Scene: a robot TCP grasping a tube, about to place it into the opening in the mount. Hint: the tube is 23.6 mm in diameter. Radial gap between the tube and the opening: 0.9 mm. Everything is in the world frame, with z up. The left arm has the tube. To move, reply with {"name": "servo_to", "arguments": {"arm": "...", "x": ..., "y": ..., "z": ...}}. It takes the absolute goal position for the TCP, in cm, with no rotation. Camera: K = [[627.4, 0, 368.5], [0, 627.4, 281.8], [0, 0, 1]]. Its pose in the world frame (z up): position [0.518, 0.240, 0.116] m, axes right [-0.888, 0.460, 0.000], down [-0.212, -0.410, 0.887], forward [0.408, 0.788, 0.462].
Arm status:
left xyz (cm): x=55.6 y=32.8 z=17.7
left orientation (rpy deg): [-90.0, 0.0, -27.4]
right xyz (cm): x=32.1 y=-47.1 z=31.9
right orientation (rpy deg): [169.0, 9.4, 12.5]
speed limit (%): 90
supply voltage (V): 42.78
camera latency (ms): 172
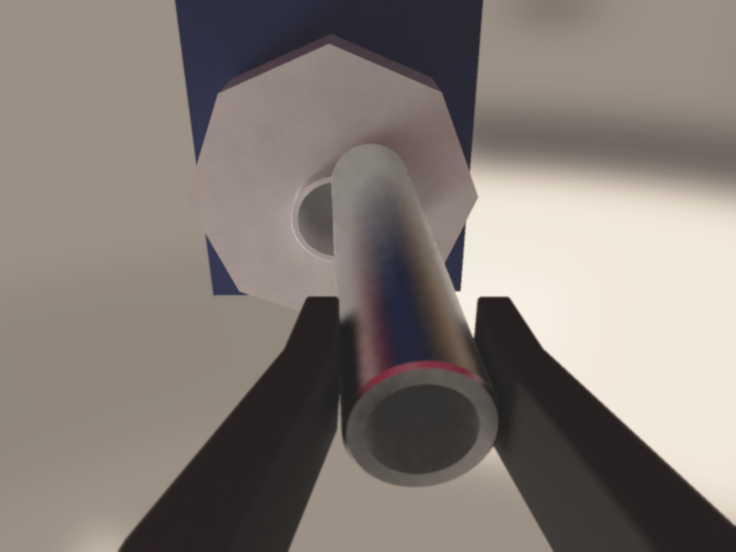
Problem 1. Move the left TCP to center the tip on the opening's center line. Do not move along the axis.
{"name": "servo_to", "arguments": {"arm": "left", "x": 56.5, "y": 32.3, "z": 19.1}}

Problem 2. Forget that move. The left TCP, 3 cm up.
{"name": "servo_to", "arguments": {"arm": "left", "x": 55.6, "y": 32.8, "z": 20.7}}

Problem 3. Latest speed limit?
90%
